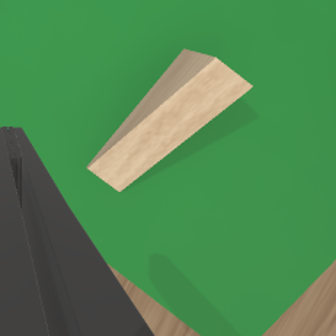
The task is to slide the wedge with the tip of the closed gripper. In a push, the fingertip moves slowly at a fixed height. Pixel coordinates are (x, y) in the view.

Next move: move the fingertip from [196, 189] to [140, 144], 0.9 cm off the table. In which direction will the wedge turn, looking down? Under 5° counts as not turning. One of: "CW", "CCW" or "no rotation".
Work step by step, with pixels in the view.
In the view, it goes mostly left.
The center of mass is at [173, 109]. Projected to the push's height, it's at [169, 106].
The push's line passes below the center of mass.
Pushing left, below the center of mass, turns it clockwise.
Answer: CW
